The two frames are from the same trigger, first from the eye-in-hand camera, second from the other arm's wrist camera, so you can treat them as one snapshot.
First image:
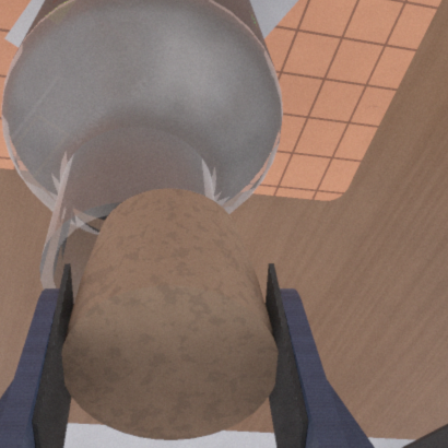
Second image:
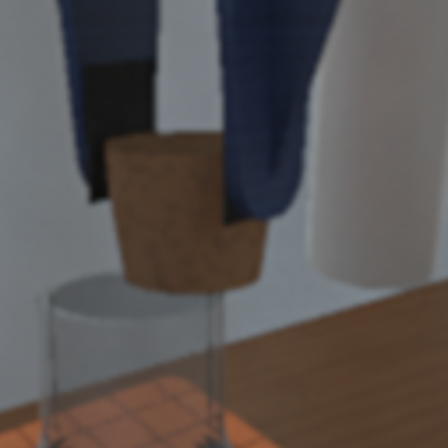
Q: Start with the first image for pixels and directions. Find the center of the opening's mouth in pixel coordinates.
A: (131, 276)
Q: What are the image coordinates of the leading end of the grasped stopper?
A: (169, 247)
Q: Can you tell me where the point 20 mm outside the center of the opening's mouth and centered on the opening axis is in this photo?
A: (125, 356)
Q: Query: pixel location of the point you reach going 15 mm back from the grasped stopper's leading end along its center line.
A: (169, 305)
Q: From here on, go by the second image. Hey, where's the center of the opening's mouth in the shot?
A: (130, 293)
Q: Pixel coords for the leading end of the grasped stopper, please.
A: (192, 274)
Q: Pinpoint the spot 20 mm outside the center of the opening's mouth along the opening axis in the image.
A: (127, 198)
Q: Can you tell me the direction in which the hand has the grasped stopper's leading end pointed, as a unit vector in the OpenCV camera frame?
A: [0.02, 0.98, 0.18]
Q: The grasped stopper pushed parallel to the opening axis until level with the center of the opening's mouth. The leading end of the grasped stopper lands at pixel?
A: (192, 289)
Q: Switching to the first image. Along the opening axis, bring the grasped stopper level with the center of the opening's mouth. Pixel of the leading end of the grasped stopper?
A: (169, 236)
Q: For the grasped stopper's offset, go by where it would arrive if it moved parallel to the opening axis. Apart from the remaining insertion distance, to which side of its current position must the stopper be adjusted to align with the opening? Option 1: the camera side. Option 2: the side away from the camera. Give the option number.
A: 2
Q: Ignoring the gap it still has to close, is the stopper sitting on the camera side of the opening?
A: Yes
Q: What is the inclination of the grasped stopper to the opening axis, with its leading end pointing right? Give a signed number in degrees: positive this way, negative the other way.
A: 0.0
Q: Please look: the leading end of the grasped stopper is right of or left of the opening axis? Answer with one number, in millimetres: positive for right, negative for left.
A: 8
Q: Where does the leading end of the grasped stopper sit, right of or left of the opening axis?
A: Right
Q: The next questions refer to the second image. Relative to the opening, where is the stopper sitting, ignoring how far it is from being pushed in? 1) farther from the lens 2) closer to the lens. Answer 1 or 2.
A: 1
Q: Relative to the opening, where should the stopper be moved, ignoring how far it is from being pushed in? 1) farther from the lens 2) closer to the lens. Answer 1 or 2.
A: 2
